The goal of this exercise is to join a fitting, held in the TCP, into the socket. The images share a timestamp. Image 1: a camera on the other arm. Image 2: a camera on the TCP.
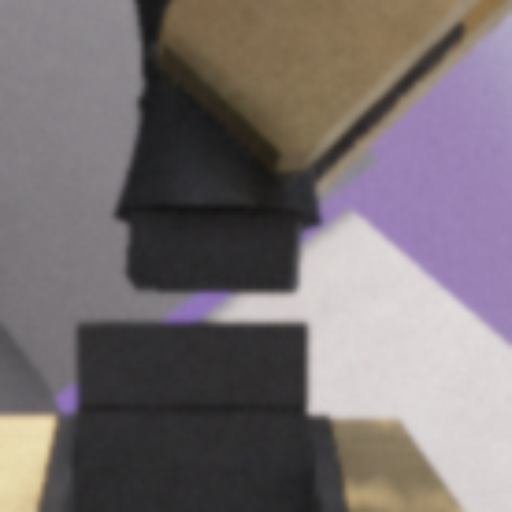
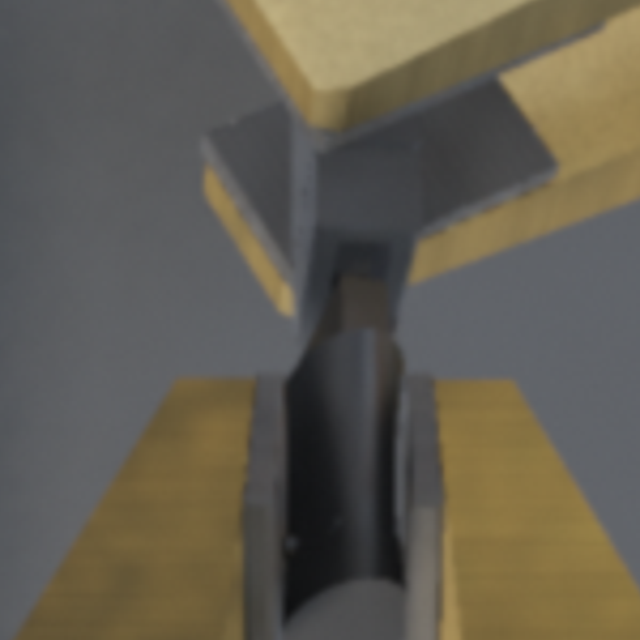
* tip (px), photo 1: (211, 288)
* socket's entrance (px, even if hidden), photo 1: (192, 331)
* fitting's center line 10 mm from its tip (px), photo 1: (220, 175)
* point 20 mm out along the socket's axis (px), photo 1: (192, 103)
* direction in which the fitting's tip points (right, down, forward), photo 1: [-0.08, 0.98, -0.18]
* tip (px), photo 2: (337, 327)
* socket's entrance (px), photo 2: (355, 292)
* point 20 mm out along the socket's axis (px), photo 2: (360, 522)
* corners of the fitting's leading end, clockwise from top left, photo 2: (341, 273), (384, 280), (333, 377), (293, 371)
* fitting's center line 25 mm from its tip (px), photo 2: (342, 615)
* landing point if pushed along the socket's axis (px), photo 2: (336, 280)
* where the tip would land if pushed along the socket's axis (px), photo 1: (211, 335)
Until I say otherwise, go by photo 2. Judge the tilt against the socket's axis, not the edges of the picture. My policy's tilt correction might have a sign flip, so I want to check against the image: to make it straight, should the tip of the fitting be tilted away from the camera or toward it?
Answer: The tip should be tilted toward the camera.
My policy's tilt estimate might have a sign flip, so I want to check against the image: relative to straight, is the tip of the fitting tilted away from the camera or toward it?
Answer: The tip is tilted away from the camera.
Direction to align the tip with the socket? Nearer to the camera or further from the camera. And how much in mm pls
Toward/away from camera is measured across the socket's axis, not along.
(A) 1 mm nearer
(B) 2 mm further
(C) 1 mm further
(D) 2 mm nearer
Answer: B
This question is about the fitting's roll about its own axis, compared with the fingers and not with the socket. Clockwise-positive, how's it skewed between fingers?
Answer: +16°
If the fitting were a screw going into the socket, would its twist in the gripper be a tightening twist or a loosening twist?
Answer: It would be a tightening twist of 16 degrees.
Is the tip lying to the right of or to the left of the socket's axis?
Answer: left
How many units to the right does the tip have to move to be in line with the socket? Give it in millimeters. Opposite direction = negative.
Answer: 1
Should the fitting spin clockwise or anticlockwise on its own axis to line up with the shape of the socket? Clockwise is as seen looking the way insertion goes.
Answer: anticlockwise
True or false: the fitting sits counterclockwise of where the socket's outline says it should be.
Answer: False.
